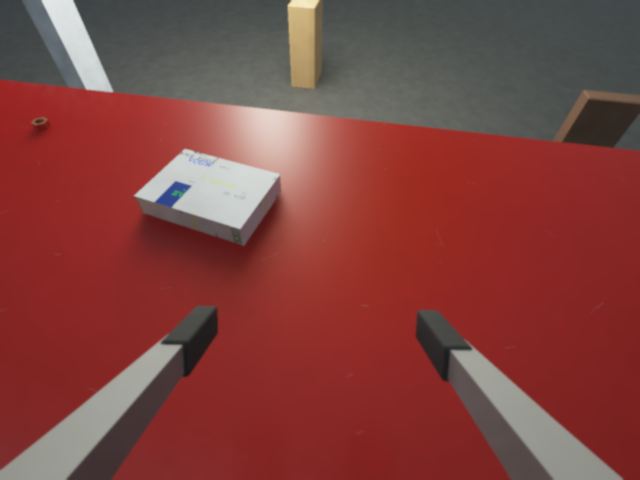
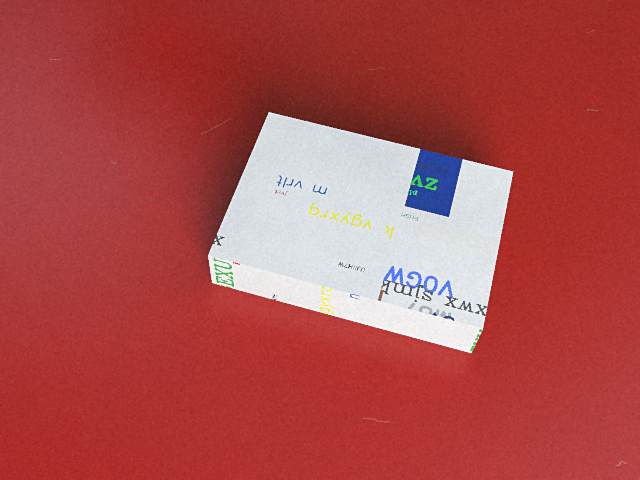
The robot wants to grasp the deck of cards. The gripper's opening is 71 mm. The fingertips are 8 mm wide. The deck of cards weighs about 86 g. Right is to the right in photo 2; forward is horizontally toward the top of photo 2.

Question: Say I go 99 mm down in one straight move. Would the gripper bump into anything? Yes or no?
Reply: Yes
